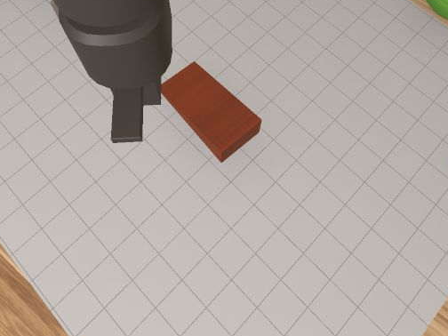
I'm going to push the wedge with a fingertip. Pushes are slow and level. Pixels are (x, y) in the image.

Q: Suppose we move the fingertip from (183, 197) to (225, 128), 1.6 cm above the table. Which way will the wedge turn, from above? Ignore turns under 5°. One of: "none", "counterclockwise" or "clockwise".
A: counterclockwise
